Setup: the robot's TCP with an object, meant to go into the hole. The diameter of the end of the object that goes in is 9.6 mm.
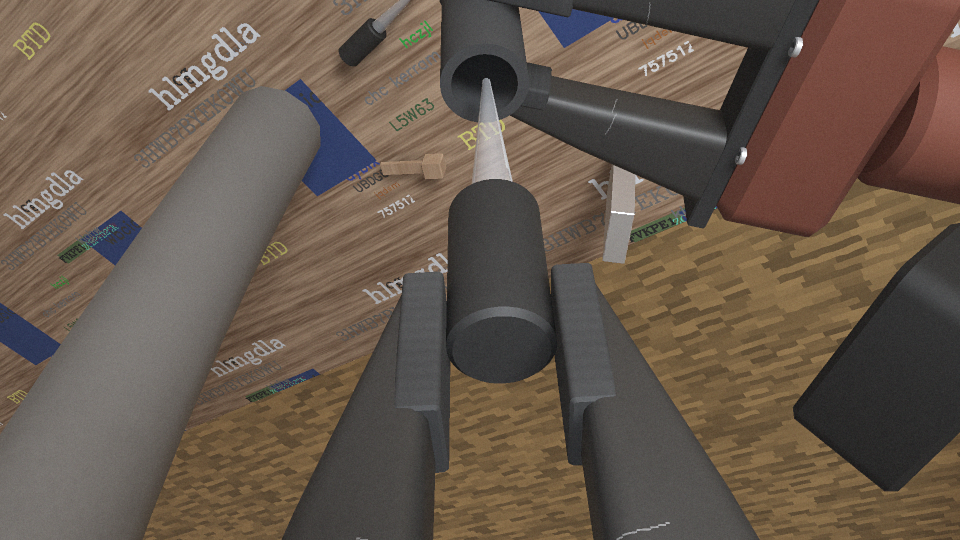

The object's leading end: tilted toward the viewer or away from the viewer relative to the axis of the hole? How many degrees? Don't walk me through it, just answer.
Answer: 3 deg away

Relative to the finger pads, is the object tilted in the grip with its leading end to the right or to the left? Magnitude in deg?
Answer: 0 deg

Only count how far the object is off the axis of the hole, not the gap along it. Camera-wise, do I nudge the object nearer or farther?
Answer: farther

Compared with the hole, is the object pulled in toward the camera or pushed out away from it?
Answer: Pulled in

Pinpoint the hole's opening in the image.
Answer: (484, 84)

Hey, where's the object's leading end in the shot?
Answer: (486, 81)

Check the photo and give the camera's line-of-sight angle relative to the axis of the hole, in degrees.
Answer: 31

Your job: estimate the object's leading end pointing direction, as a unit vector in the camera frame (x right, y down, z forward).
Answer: [-0.02, -0.66, 0.75]

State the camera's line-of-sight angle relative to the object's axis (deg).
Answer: 27

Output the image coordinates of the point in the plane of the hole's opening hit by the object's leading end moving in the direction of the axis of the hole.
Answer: (485, 77)
